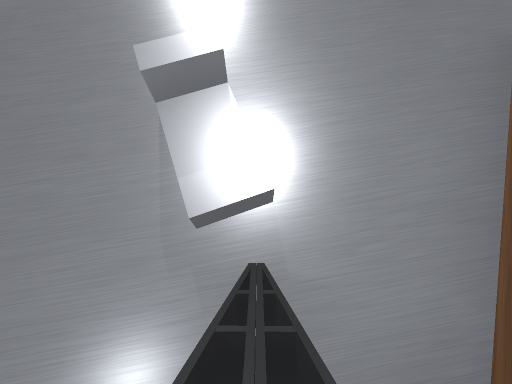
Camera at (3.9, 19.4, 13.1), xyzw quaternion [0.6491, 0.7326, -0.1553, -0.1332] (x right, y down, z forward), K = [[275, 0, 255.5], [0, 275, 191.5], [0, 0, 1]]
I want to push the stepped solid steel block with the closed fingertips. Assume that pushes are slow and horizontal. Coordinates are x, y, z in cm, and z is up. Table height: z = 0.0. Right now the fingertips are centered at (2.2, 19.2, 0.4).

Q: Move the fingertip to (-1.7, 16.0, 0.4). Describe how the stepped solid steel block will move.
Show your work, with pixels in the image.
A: The push goes from (256, 271) to (204, 185).
In the image, it goes mostly up.
The center of mass is at (203, 123). Projected to the push's height, it's at (205, 132).
The push's line passes left of the center of mass.
Pushing up, left of the center of mass, turns it clockwise.
Answer: It slides, and turns clockwise by about 10° (seen from above).

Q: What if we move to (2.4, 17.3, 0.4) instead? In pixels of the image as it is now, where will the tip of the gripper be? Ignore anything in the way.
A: (214, 269)

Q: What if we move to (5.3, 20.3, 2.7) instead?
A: (279, 361)
